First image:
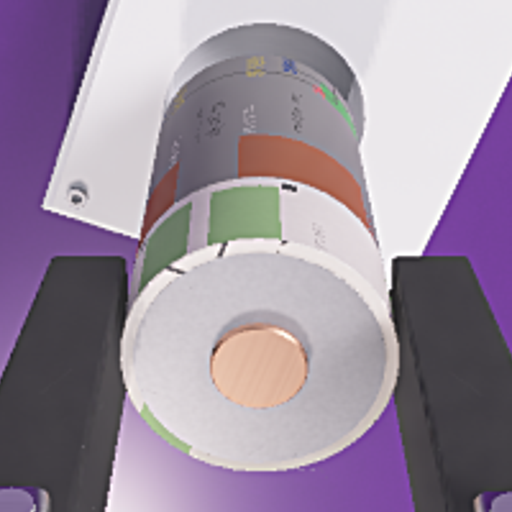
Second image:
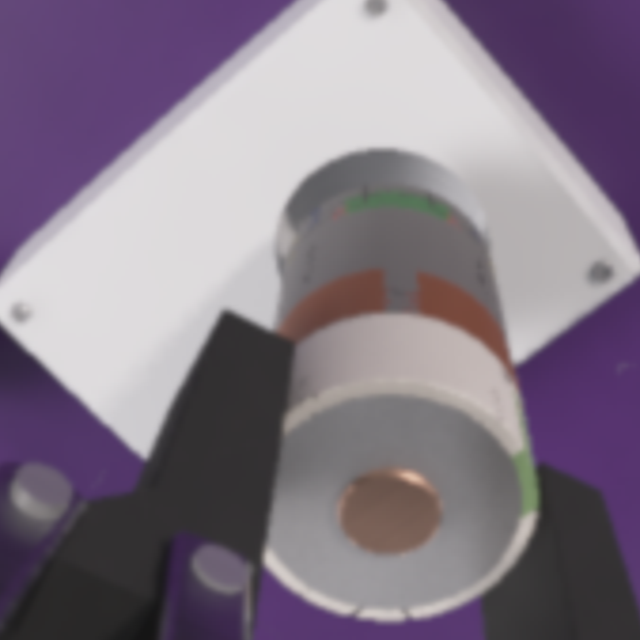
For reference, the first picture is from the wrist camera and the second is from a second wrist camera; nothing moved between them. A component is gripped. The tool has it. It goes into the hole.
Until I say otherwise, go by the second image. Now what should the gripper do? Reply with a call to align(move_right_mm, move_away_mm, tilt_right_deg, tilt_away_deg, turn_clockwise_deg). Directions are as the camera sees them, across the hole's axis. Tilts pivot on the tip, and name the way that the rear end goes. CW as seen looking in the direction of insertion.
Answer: align(-1.1, -0.5, 0, 0, 0)
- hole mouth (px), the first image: (263, 119)
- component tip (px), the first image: (257, 147)
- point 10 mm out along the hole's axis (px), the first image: (264, 143)
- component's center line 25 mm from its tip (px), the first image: (257, 217)
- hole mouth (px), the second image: (382, 250)
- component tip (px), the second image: (388, 282)
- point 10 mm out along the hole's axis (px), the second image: (382, 275)
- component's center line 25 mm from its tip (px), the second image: (389, 357)
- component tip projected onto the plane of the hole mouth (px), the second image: (388, 253)
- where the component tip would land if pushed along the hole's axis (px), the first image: (257, 120)
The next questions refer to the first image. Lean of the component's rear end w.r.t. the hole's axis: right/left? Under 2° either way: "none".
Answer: none
